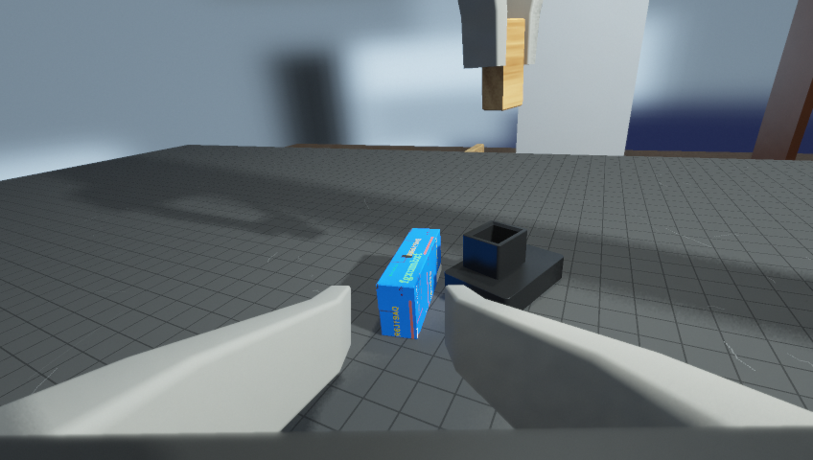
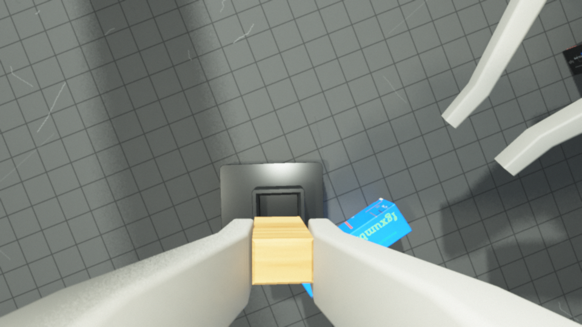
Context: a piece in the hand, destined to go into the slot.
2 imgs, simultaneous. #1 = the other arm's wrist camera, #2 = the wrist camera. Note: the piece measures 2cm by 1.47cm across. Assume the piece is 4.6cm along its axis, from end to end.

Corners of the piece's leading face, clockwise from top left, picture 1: (484, 110), (502, 105), (520, 106), (502, 110)
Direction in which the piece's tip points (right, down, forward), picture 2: [-0.08, -0.01, 1.00]
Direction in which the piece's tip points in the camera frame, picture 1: [0.11, 0.90, 0.42]
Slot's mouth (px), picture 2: (278, 211)
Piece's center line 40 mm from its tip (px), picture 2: (282, 256)
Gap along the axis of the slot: 81.6 mm

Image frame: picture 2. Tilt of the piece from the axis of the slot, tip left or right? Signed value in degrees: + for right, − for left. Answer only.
-3

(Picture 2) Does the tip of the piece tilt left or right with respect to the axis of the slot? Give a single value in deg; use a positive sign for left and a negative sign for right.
3
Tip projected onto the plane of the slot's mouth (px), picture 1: (498, 232)

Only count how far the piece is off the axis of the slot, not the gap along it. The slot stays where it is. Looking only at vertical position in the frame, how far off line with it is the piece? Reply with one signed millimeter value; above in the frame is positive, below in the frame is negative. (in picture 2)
+2.4 mm

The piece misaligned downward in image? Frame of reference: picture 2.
No
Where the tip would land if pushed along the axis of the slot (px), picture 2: (278, 207)
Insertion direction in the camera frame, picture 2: [-0.02, -0.02, 1.00]
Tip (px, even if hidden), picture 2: (277, 232)
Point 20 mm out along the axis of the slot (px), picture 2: (278, 216)
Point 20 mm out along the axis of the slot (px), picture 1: (496, 204)
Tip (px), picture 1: (502, 108)
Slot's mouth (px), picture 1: (495, 231)
